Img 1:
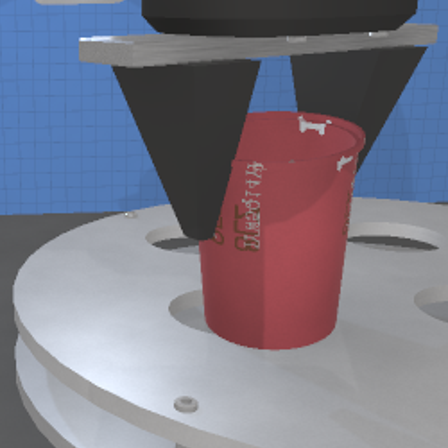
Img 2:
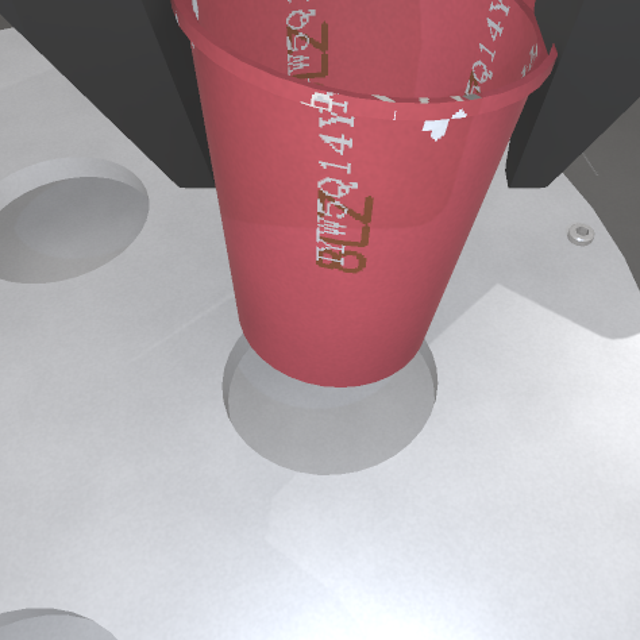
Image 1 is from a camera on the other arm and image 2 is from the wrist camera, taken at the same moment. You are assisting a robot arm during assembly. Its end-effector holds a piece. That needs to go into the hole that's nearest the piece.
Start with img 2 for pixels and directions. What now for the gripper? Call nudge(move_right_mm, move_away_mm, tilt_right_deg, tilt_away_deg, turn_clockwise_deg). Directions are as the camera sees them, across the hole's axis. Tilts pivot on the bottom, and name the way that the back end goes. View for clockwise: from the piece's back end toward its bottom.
nudge(-1.9, -15.3, -7, -2, 0)
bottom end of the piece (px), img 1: (269, 316)
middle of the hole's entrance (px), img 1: (235, 310)
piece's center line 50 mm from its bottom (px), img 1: (272, 170)
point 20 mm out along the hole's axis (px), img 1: (238, 254)
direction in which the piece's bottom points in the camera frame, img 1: [0.08, 0.91, 0.41]
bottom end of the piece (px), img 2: (334, 310)
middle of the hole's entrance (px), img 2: (330, 376)
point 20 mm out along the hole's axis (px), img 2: (324, 315)
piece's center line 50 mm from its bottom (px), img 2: (361, 79)
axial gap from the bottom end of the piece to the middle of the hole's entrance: 2.9 mm
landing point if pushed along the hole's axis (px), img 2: (334, 318)
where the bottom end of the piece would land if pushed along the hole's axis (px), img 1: (268, 325)
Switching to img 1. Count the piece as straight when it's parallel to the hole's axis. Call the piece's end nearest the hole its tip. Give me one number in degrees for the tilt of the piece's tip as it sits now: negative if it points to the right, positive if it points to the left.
-2°
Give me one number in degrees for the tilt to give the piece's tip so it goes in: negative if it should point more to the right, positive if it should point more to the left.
+2°
